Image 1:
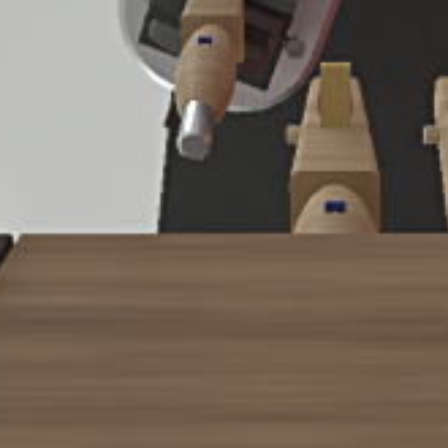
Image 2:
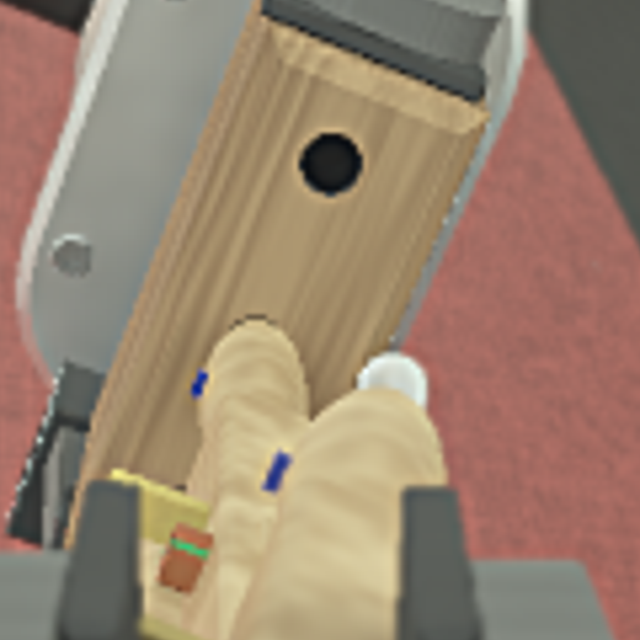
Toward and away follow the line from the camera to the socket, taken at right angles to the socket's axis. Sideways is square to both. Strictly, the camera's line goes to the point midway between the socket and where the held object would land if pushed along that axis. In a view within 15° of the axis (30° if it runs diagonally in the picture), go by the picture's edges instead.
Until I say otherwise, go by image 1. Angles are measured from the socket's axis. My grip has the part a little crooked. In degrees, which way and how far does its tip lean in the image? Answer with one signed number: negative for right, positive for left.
-4°
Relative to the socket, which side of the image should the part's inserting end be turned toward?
Left
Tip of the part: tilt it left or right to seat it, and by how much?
Left by 4°
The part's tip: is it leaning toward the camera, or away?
away
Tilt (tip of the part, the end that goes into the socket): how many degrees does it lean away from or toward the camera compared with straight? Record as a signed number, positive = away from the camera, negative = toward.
6°
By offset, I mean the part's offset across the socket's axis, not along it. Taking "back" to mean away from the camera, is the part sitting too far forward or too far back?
too far back
